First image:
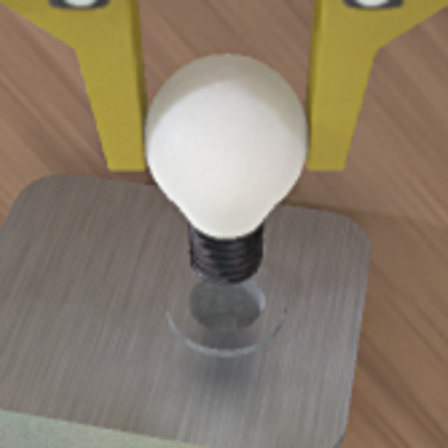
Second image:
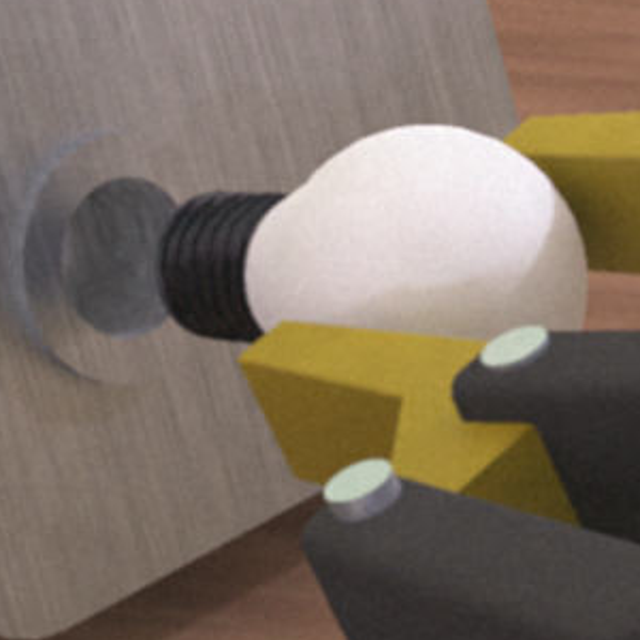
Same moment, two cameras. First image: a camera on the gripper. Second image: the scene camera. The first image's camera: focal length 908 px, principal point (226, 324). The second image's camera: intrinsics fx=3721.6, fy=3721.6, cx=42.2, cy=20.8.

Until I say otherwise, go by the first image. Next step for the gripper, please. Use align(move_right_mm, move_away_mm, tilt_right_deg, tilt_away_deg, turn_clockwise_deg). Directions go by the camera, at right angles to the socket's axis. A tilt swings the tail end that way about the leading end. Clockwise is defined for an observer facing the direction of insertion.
align(0.0, 0.0, 0, 0, 0)
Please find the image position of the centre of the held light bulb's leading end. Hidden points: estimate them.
(226, 259)
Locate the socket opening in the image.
(226, 301)
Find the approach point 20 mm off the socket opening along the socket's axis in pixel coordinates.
(226, 222)
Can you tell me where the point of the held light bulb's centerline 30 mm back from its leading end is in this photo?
(226, 117)
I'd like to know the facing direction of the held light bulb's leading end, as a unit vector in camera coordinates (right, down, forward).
[0.00, 0.60, 0.80]
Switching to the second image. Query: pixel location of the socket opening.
(127, 257)
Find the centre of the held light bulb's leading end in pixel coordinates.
(211, 264)
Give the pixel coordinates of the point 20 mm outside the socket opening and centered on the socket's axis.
(281, 270)
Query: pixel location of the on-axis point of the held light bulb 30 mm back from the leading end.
(465, 286)
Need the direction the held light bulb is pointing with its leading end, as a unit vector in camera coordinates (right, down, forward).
[-0.57, 0.00, 0.82]
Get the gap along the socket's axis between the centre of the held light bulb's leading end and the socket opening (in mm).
11 mm
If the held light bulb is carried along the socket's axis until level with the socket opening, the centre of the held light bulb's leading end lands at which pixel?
(127, 257)
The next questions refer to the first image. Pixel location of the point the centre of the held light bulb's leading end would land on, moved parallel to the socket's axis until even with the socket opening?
(226, 301)
